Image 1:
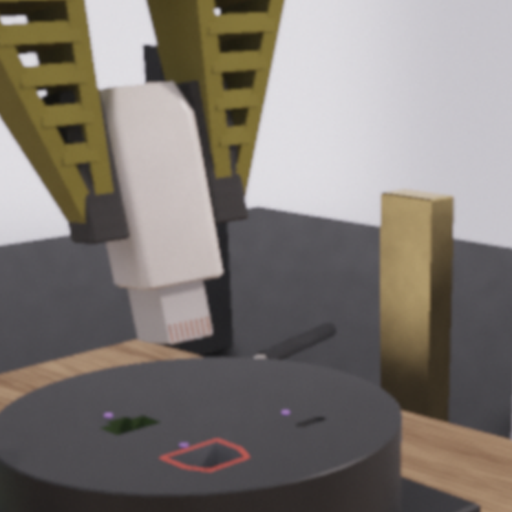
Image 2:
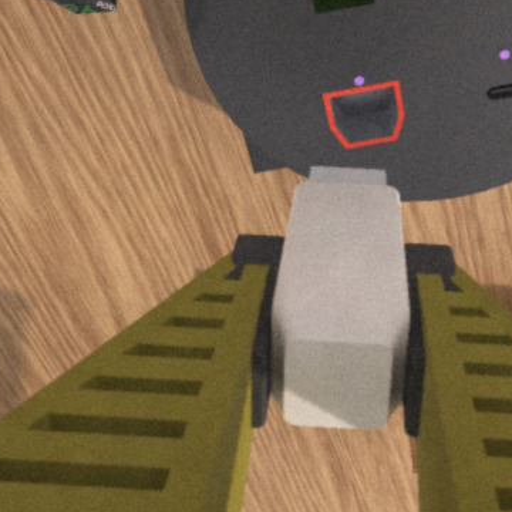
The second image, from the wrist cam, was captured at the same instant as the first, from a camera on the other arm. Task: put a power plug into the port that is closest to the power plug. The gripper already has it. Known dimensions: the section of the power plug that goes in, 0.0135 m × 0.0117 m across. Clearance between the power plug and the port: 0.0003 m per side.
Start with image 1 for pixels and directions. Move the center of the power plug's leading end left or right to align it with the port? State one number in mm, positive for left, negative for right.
-4.6

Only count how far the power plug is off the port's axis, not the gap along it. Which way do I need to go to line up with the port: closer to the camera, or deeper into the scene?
Deeper into the scene.

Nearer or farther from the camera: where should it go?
farther

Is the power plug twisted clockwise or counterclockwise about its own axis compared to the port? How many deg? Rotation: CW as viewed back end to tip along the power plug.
13° clockwise

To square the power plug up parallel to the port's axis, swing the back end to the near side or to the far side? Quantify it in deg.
6° to the near side

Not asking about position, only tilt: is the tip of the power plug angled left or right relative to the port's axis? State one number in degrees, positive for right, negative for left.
7
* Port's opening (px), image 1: (209, 456)
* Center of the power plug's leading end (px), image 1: (179, 336)
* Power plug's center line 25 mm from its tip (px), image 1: (156, 216)
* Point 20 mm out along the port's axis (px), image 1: (204, 370)
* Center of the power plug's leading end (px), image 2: (346, 196)
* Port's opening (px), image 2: (366, 116)
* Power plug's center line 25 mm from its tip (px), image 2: (342, 271)
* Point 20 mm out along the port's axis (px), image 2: (372, 167)
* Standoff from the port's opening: 28.6 mm
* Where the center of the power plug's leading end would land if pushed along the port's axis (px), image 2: (341, 118)
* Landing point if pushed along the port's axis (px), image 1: (188, 462)

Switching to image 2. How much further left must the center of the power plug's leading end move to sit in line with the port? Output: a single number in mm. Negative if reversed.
-5.4

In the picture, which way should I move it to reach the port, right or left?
right
